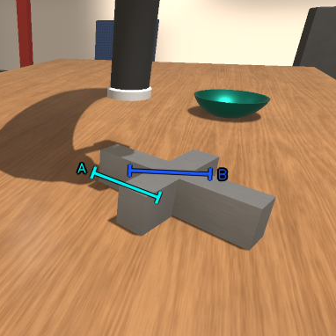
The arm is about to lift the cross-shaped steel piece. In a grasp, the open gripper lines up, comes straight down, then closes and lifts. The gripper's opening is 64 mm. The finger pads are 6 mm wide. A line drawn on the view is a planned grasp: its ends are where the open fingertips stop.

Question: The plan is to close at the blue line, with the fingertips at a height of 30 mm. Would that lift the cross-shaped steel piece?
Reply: Yes
